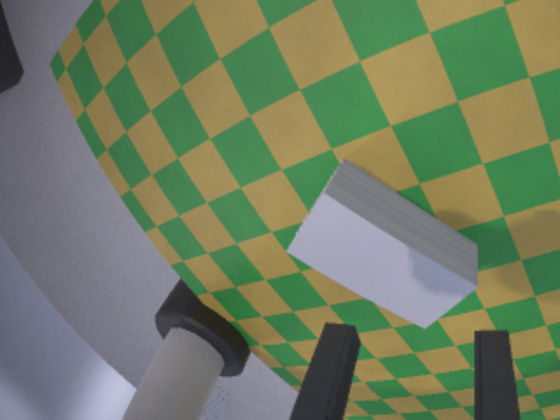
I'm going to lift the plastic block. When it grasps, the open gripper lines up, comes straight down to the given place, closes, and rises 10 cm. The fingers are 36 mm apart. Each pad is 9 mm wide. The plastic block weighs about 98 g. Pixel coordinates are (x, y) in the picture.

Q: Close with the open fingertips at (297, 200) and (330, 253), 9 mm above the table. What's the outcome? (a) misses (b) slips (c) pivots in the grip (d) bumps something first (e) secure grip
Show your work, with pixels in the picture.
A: Way in: clear.
The fingers overlap it by 22 mm from their tips.
They meet a corner or a slope.
That's too steep for friction to hold.
Answer: b
